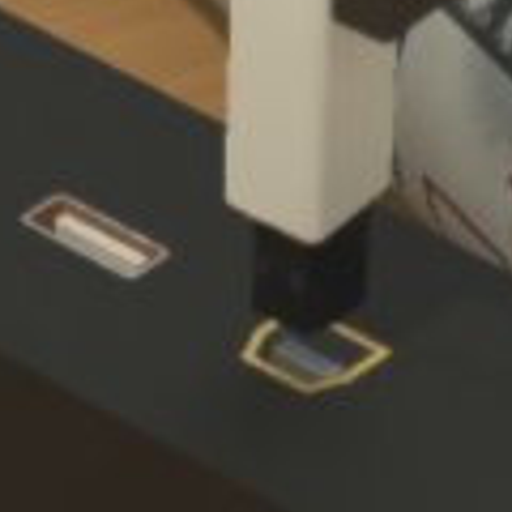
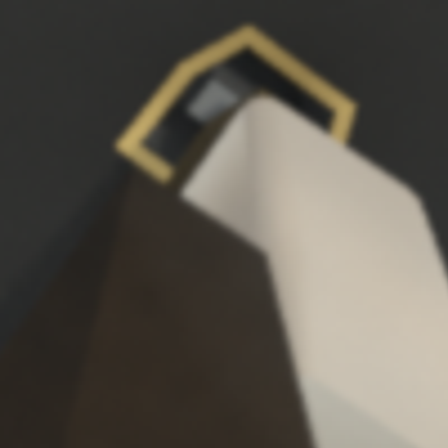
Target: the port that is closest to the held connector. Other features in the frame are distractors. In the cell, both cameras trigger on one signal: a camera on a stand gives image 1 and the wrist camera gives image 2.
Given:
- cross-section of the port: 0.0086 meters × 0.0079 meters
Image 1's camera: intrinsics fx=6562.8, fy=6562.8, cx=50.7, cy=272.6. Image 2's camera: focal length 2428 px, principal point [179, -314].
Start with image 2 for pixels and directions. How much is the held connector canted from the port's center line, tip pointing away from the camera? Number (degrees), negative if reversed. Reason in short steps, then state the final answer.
If it were straight, the held connector would be seen about 18° from end-on
It's seen about 16° from end-on
Its back end leans 18 - 16 = 2° towards the camera, so its tip points away from the camera
Final answer: 2
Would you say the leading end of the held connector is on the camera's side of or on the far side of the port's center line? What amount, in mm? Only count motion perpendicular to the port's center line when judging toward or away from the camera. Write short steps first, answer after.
Image 2: tip at [262, 173], port at [247, 134]
Image 1: tip at [303, 305], port at [309, 351]
Let g be the gap along the axis, d the offset away from image 2's camera, and s the offset to the right in image 2
s ≈ 0.8 mm
In image 2 it looks 2.0 mm out along the axis: 0.29 g + 0.96 d - 0.01 s = 2.0
In image 1 it looks 3.9 mm out along the axis: 0.8 g + 0.59 d - 0.02 s = 3.9
Solving: g = 4.3 mm, d = 0.8 mm
Final answer: far side, 0.8 mm
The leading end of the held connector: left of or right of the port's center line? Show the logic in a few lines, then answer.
Tip at [262, 173], port at [247, 134]
Gap along the axis ≈ 4.3 mm
Pushed straight in, it lands at [261, 148]
Its miss has a component of 14.4 px right
Scale that way ≈ 18.59 px/mm
Offset = 14.4 / 18.59 = 0.8 mm
Final answer: right
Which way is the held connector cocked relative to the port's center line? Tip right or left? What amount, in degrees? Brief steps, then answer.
Tip at [262, 173]
20 mm back along its center line: [281, 298]
If it were straight, that would be at [267, 315]
The difference has a component of 14.0 px right
At about 22.82 px/mm, that's 14.0 / 22.82 = 0.6 mm
Its back end leans asin(0.6 / 20) = 2° that way, so its tip points left
Final answer: left, 2°
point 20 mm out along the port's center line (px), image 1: [323, 161]
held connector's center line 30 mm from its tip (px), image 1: [314, 22]
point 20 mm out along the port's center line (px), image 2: [248, 264]
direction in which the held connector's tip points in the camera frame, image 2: [-0.01, -0.07, 1.00]
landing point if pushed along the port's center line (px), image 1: [300, 345]
